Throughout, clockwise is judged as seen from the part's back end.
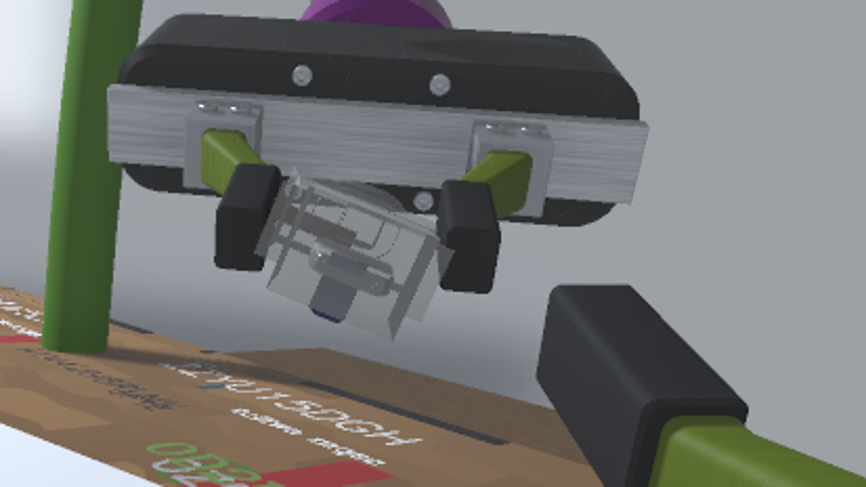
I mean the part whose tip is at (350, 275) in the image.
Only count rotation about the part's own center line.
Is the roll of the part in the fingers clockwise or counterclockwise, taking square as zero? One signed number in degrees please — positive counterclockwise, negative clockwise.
+18
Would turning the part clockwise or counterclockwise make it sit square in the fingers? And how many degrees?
Clockwise, 18 degrees
